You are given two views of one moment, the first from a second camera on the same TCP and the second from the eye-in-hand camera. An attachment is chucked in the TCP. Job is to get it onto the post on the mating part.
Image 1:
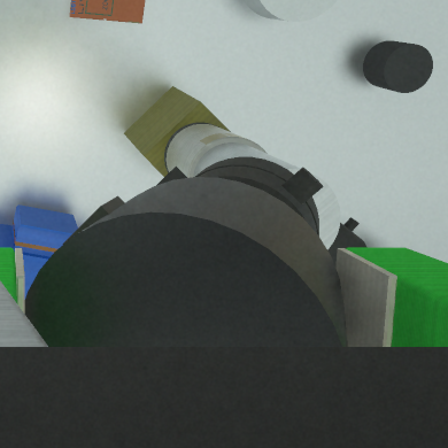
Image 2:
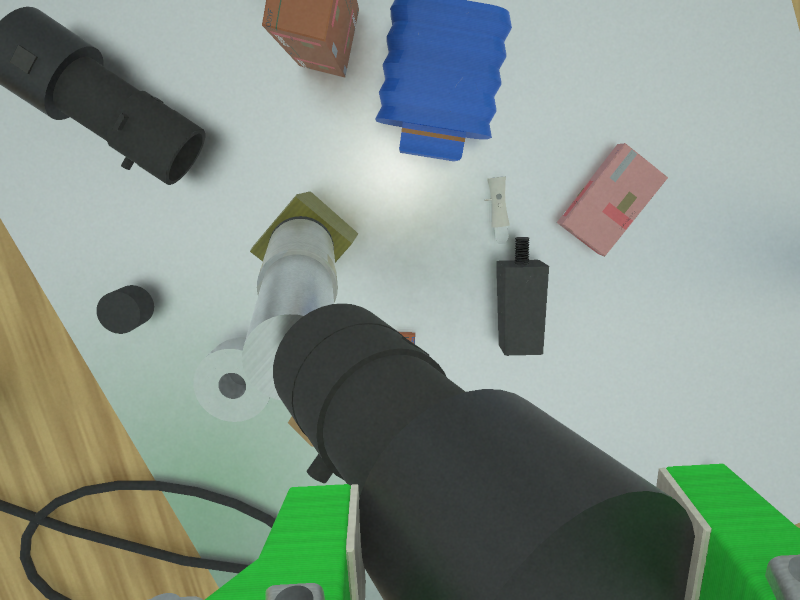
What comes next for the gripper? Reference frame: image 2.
Tilt the attachment's rear end 19 deg to the left, pivoting on its leading end. Shift the attachment 11.5 mm to the left and 1.3 mm further from the camera. Then guide it straight on.
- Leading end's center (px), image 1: (245, 223)
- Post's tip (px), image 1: (287, 219)
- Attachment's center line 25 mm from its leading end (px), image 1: (233, 246)
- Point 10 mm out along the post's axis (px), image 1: (300, 228)
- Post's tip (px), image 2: (291, 358)
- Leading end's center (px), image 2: (334, 363)
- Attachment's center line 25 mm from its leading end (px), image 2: (374, 404)
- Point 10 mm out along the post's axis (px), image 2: (289, 375)
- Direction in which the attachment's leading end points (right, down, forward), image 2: [-0.46, -0.29, 0.84]
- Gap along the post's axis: 5.5 mm
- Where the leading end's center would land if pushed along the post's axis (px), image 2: (333, 354)
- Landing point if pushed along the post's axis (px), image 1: (240, 218)
